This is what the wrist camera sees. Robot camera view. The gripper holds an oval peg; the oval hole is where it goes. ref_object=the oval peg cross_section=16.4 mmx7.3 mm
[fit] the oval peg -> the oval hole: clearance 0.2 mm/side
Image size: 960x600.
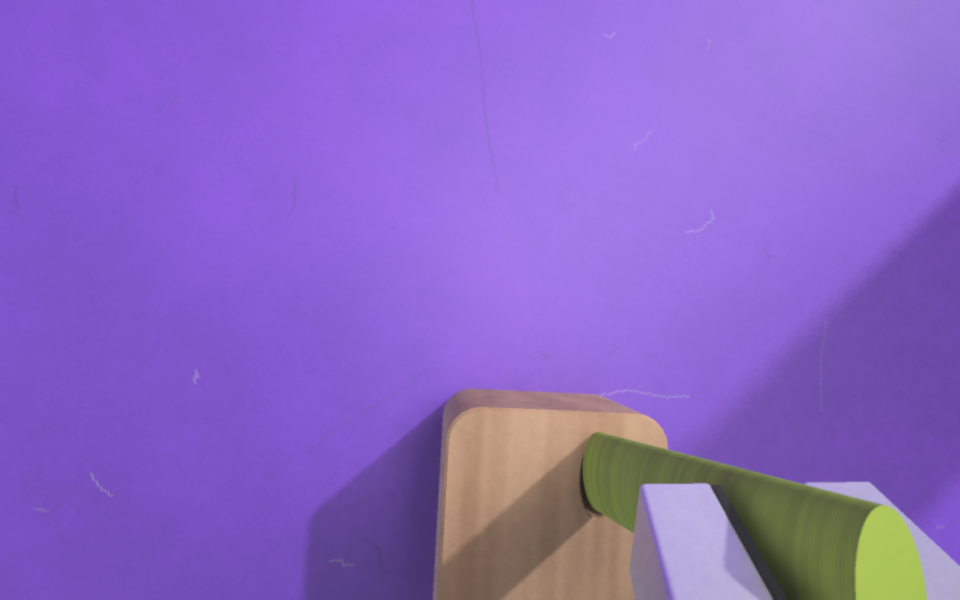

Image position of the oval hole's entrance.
(598, 478)
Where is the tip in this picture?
(599, 471)
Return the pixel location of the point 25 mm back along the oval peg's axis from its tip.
(652, 494)
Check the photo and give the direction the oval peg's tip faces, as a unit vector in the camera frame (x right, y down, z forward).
[-0.16, 0.12, 0.98]
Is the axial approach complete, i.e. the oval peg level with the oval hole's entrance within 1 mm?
yes
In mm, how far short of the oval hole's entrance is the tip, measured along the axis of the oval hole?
0.9 mm
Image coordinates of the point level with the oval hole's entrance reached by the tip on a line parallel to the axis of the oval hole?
(598, 470)
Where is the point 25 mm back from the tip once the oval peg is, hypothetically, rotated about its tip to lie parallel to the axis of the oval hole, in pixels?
(640, 508)
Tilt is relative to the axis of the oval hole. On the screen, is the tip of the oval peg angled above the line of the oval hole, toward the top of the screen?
No
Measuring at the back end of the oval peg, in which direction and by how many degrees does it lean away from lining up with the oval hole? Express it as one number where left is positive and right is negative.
-5°
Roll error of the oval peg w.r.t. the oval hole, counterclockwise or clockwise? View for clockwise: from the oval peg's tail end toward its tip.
counterclockwise
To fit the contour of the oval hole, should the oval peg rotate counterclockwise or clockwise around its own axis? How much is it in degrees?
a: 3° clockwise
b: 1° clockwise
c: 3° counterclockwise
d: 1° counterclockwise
a
